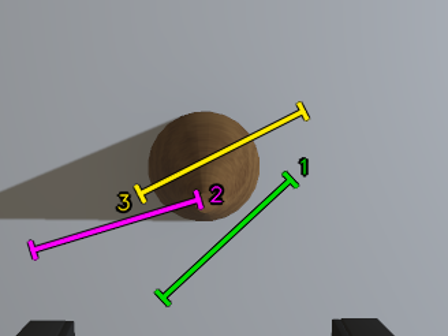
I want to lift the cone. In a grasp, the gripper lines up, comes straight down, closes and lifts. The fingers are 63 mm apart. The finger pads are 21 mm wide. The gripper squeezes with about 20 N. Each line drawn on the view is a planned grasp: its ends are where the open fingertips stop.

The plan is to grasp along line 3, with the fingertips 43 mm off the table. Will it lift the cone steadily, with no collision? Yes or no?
Yes
